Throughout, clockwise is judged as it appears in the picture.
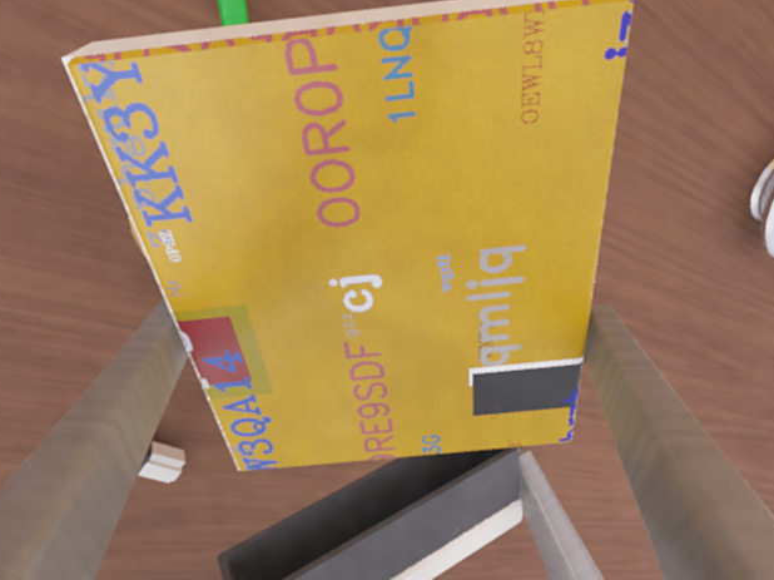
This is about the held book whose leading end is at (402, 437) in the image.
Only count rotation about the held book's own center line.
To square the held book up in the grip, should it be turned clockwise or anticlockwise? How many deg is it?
2.3 degrees clockwise
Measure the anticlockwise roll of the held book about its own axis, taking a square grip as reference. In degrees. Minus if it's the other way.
2.3
